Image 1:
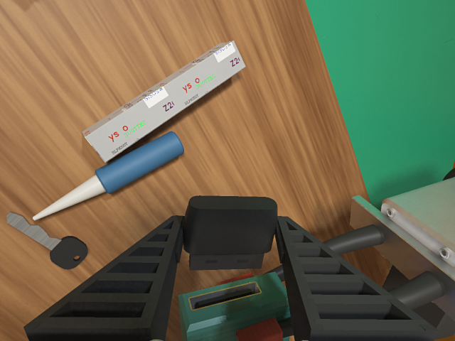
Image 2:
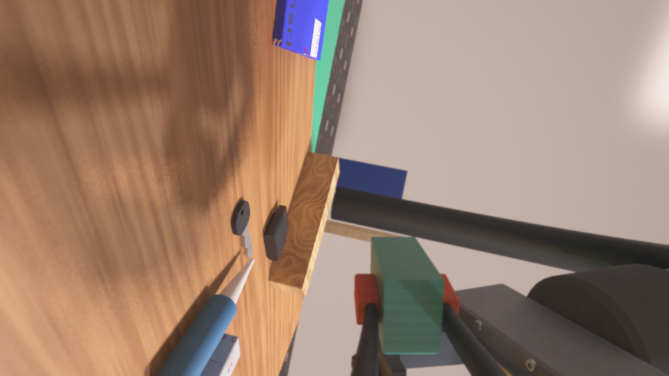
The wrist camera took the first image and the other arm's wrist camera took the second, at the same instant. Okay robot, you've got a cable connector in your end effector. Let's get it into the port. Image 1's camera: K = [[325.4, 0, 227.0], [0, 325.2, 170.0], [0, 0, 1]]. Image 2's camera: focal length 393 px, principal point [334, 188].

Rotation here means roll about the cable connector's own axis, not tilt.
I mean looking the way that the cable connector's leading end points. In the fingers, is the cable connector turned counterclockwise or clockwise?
counterclockwise
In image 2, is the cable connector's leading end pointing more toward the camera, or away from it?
toward
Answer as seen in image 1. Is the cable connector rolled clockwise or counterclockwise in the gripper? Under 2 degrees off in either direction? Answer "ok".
counterclockwise
